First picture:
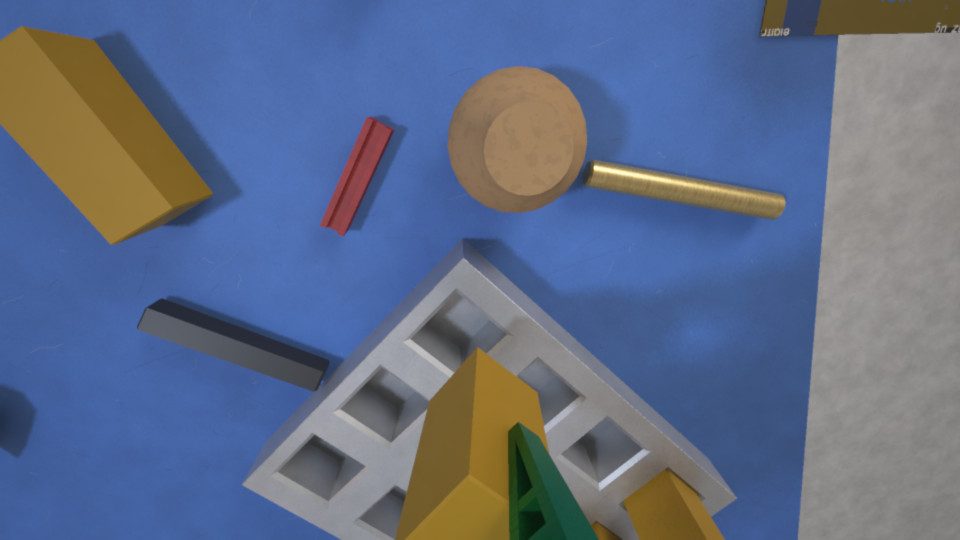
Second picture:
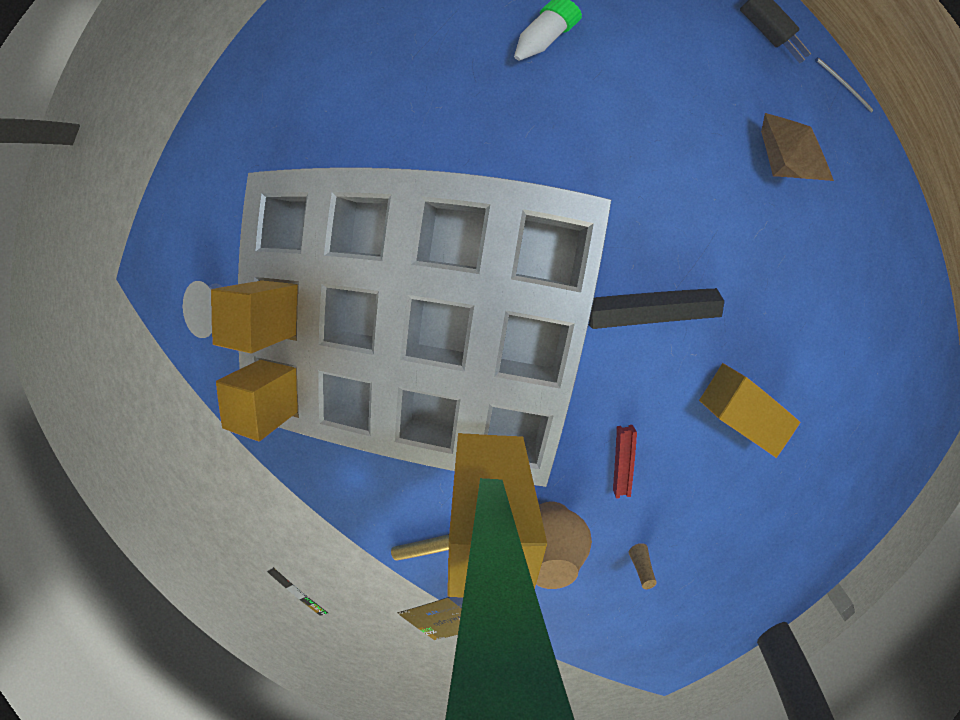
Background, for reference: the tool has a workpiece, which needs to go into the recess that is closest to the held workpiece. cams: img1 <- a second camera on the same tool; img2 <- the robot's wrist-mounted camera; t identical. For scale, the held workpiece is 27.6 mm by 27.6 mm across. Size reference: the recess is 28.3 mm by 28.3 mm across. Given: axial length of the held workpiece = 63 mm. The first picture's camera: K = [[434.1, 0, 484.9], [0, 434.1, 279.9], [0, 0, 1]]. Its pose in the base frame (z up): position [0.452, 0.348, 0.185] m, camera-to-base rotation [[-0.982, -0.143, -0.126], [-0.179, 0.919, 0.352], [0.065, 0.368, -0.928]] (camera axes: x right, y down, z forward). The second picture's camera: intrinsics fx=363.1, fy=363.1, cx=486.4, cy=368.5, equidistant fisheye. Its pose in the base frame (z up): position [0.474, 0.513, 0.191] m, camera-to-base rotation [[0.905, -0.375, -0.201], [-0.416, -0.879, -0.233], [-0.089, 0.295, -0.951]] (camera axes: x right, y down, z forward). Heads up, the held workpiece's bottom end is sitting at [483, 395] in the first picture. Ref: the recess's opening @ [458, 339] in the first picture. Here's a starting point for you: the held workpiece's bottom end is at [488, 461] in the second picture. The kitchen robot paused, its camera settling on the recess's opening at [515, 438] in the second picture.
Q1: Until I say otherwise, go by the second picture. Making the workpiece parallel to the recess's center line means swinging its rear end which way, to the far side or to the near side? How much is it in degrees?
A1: 1.4 degrees to the near side

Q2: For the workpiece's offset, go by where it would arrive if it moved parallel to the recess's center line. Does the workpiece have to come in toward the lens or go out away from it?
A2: out

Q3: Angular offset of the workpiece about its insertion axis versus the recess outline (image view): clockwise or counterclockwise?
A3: counterclockwise

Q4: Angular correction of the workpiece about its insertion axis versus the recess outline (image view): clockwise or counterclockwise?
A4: clockwise

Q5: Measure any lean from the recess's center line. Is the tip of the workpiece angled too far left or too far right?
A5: Too far left

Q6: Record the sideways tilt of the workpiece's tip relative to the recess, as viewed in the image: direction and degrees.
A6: Left, 6.7°

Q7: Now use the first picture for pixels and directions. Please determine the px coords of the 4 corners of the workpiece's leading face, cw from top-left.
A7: [477, 348], [534, 391], [487, 439], [431, 399]

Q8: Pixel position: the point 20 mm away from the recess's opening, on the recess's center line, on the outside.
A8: [459, 366]

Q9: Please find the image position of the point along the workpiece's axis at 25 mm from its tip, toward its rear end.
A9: [481, 439]

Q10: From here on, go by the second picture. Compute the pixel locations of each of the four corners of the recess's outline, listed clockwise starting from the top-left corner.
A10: [492, 408], [548, 418], [536, 465], [483, 456]

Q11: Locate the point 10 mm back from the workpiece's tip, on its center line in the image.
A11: [488, 474]

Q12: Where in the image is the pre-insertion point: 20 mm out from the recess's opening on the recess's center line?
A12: [514, 458]

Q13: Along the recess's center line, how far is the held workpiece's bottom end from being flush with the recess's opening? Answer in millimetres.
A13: 27 mm

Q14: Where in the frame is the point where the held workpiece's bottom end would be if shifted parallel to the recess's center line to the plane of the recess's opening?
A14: [492, 433]

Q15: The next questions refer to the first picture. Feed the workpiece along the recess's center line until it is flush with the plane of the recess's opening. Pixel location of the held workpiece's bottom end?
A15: [479, 356]
